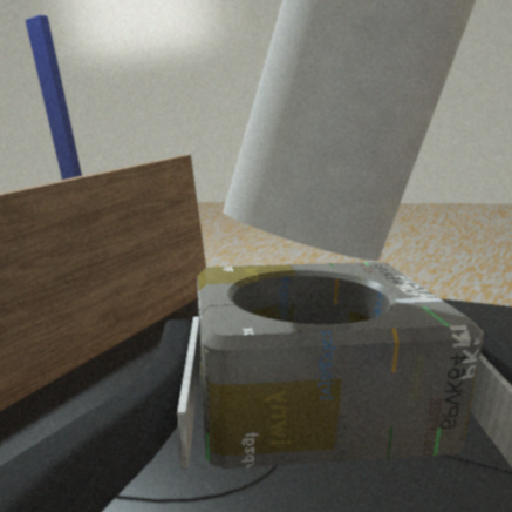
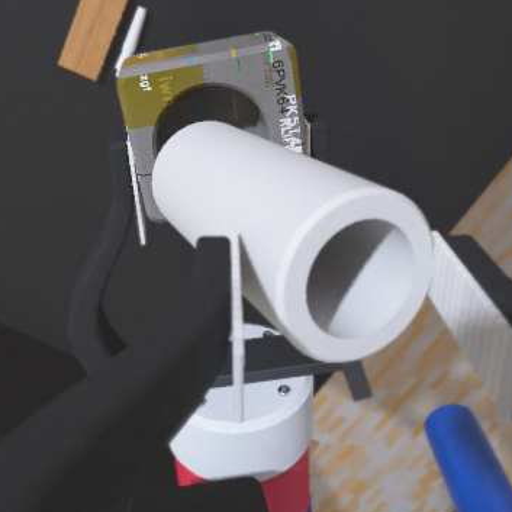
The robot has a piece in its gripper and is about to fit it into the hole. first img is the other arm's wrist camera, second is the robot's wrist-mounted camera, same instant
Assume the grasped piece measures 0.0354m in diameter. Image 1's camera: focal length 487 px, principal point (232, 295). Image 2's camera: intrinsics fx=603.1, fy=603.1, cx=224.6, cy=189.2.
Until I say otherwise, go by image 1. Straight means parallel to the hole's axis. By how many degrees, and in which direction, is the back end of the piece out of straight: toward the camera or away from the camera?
6°, away from the camera
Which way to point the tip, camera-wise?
Away from the camera.
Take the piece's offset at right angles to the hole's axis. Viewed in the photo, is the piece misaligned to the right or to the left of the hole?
Left
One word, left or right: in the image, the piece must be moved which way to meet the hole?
right
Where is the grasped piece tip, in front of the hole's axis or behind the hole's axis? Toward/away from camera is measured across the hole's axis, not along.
in front
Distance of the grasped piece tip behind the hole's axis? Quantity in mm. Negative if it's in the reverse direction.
-7
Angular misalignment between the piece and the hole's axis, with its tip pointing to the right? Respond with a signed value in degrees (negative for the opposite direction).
-16
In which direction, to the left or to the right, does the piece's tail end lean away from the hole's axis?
right
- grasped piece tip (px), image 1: (300, 234)
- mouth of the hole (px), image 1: (310, 292)
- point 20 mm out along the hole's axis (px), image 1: (314, 210)
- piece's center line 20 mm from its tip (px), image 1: (330, 142)
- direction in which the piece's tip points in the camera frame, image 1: [-0.28, 0.93, 0.25]
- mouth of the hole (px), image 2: (213, 142)
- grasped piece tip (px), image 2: (207, 178)
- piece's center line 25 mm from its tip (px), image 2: (240, 199)
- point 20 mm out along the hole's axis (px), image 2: (219, 162)
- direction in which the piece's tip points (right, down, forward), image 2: [-0.38, -0.25, 0.89]
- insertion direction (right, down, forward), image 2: [-0.11, -0.36, 0.93]
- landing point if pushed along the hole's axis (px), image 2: (203, 161)
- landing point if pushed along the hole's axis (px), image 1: (297, 301)
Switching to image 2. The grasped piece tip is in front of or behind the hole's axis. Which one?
behind
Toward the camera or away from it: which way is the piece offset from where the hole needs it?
Away
